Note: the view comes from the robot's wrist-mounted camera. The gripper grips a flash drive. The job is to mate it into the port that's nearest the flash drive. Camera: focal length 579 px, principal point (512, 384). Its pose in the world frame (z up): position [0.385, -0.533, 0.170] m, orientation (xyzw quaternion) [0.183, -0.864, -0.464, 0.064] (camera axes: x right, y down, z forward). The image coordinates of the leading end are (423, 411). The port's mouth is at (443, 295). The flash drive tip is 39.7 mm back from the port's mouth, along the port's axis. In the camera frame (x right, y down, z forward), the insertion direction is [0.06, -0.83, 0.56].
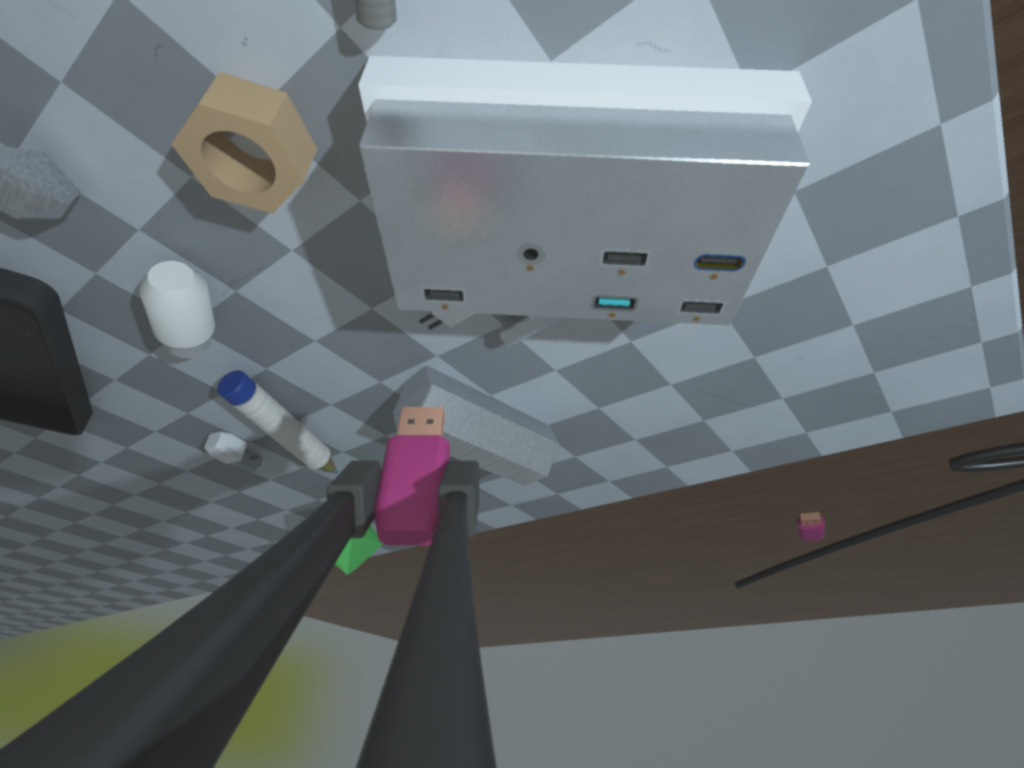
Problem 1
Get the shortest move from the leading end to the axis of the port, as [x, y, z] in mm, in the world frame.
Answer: [1.0, -6.4, 0.0]
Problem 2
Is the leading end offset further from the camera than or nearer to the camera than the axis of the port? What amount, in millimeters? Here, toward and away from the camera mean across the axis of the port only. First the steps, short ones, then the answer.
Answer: Leading end at (423, 411), port at (443, 295)
Gap along the axis ≈ 39.7 mm
Pushed straight in, it lands at (441, 308)
Its miss has a component of 13.3 px further from the camera
Scale that way ≈ 2.06 px/mm
Offset = 13.3 / 2.06 = 6.5 mm
Answer: further, 6.5 mm
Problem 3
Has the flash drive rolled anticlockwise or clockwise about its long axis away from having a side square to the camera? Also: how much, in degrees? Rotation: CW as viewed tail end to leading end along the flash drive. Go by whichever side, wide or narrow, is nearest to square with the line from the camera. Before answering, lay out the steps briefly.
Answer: Across its leading end, its midline runs from (402, 411) to (444, 411)
Square to the camera, that would run from (402, 408) to (444, 414)
So it's rolled about 11° anticlockwise
Answer: anticlockwise, 11°
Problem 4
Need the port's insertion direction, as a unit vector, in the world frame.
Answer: [0.00, 0.00, -1.00]
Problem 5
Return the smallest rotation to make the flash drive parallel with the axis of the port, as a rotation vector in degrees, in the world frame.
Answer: [-10, 0, 0]
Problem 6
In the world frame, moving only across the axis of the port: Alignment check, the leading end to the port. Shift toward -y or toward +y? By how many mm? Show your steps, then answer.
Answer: Move to the right ≈ 0.2 mm, along [-0.98, -0.17, 0.00]
Move further from the camera ≈ -6.5 mm, along [-0.17, 0.98, 0.00]
y: 0.2 × -0.17 + -6.5 × 0.98 = -6.4 mm
Answer: -y, 6.4 mm
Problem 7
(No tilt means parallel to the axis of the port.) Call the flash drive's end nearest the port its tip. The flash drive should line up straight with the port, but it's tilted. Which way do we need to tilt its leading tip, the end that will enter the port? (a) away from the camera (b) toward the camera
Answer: b
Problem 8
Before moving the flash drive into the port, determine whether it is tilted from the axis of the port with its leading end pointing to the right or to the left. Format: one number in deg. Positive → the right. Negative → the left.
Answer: -1
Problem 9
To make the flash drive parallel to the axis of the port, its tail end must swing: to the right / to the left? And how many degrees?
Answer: left, 1°
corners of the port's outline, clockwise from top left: (423, 288), (462, 290), (463, 301), (425, 299)
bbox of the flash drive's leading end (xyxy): [401, 406, 445, 416]
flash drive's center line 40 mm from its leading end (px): (406, 536)
